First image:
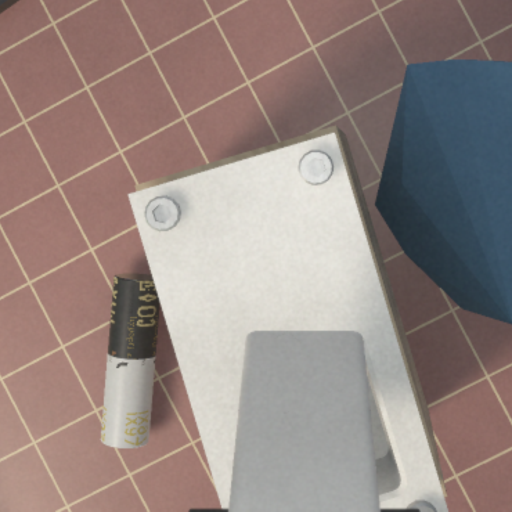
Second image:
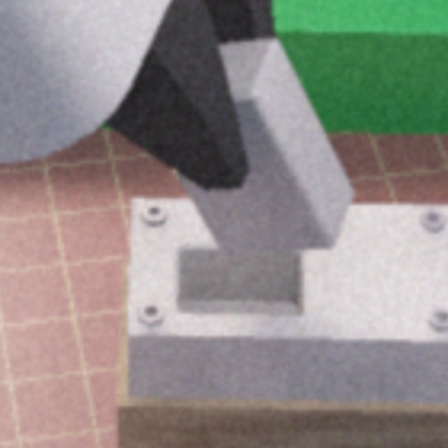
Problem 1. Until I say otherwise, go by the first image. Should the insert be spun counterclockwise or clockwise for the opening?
Counterclockwise
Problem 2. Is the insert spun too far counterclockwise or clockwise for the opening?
Clockwise
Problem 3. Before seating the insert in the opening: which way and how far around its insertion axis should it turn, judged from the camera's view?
counterclockwise 16°
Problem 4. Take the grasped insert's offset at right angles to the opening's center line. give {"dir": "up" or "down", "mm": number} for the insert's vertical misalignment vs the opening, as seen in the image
{"dir": "up", "mm": 9.5}
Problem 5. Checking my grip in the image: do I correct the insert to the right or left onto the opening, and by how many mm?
Right, 5.8 mm
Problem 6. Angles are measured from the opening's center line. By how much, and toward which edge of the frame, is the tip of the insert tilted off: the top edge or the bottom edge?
26° toward the top edge
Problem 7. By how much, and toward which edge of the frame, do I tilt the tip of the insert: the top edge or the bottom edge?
26° toward the bottom edge
